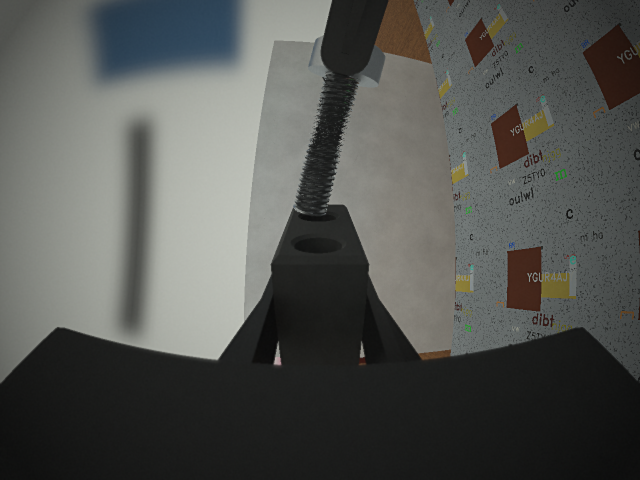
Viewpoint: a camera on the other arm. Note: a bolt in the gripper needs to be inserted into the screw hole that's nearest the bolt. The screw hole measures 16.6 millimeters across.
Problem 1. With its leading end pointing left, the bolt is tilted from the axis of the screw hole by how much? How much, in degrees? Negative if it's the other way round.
14
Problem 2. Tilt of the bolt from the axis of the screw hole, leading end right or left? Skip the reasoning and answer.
left
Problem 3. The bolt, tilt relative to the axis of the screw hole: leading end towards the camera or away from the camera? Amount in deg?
4° away
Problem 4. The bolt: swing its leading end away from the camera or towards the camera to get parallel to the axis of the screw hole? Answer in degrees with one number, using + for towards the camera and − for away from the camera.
4
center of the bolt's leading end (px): (309, 210)
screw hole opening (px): (318, 215)
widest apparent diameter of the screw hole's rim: 36 px
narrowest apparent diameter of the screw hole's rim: 9 px
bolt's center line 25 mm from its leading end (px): (322, 157)
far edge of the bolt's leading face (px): (309, 206)
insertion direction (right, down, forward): [0.00, 0.94, 0.35]
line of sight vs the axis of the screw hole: 75°
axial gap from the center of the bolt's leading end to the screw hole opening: 2.8 mm
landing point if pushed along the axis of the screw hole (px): (309, 216)
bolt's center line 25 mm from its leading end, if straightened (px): (308, 155)
